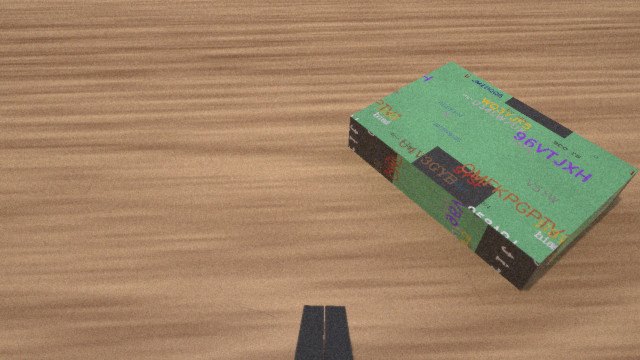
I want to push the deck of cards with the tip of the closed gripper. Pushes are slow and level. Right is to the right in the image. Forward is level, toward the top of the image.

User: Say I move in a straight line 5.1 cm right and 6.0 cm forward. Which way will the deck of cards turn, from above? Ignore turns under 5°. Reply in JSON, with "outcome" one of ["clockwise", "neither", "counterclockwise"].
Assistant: {"outcome": "neither"}

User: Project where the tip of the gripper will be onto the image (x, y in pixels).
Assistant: [467, 171]

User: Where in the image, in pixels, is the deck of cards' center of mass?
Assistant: [480, 157]

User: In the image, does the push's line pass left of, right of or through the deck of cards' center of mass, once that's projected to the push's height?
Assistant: Through it

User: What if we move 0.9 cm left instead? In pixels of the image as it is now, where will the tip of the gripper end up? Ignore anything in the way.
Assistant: [289, 344]
